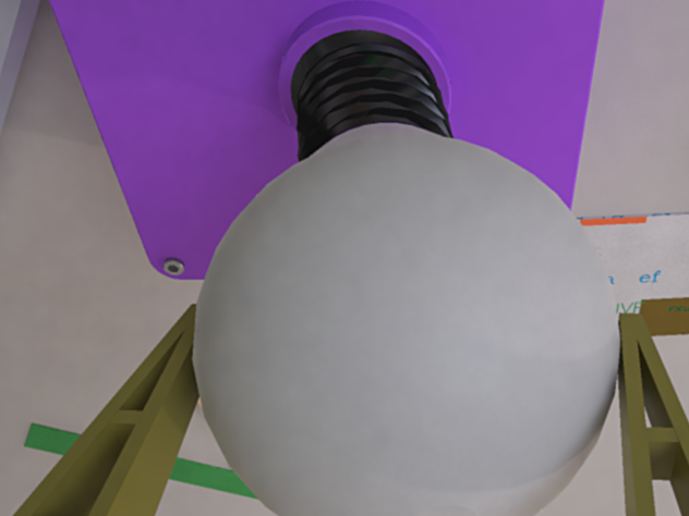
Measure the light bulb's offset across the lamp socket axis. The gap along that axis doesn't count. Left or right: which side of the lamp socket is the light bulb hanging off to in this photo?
right

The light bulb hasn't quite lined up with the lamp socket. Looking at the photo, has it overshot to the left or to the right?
It has overshot to the right.

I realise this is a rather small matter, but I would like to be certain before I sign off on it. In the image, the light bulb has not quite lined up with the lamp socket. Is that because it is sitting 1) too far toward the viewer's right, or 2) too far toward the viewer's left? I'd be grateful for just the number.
1

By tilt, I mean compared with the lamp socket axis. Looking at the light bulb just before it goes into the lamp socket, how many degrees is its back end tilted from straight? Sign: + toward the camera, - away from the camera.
+3°

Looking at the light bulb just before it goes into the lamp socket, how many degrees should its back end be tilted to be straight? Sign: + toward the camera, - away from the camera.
-3°

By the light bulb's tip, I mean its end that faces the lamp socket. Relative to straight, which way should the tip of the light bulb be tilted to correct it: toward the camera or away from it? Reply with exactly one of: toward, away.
toward

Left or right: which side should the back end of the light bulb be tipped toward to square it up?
Left
